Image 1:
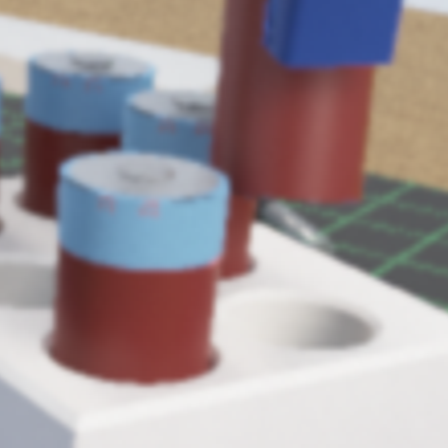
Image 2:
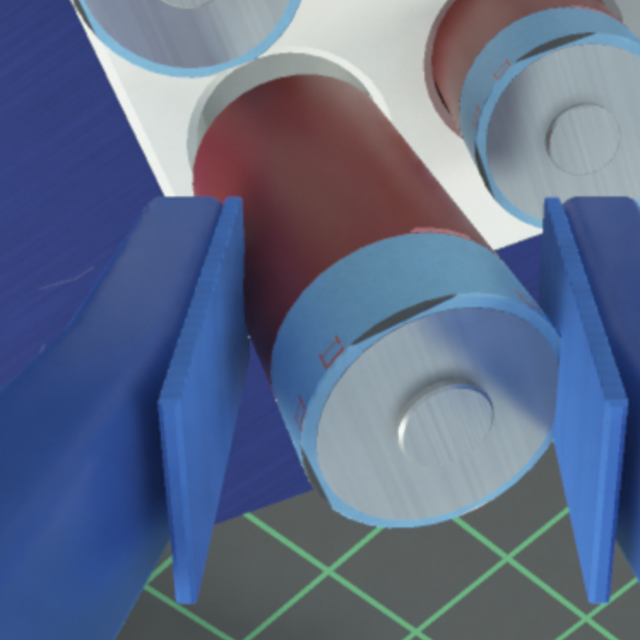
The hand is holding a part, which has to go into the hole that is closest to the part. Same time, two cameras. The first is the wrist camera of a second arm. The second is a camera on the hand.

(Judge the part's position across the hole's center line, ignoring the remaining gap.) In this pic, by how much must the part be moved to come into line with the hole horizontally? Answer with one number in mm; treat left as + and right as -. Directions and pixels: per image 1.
-5 mm
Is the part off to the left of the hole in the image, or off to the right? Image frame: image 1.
It's off to the left.
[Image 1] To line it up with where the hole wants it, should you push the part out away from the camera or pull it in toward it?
Push out
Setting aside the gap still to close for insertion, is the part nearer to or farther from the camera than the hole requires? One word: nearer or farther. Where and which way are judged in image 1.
nearer
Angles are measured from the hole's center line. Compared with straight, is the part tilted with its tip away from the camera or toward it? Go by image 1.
It's tilted with its tip toward the camera.
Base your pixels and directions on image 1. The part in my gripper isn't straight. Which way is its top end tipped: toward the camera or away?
Away from the camera.
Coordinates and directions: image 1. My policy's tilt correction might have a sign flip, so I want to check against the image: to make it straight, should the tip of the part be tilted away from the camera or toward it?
The tip should be tilted away from the camera.
